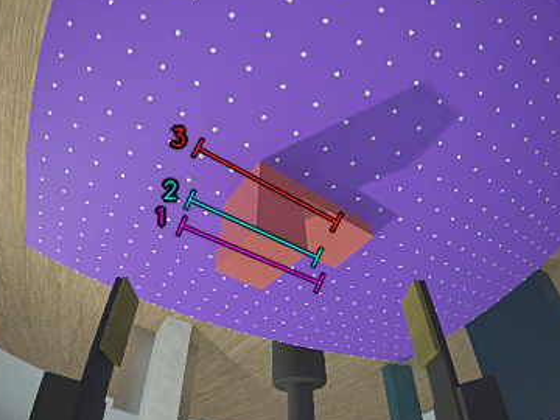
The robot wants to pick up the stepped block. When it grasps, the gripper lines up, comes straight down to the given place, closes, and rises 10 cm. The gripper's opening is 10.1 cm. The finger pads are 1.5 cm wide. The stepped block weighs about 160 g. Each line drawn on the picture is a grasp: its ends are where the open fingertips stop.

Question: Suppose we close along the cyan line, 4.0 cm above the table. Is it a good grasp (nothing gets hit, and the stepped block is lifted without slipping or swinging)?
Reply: Yes.
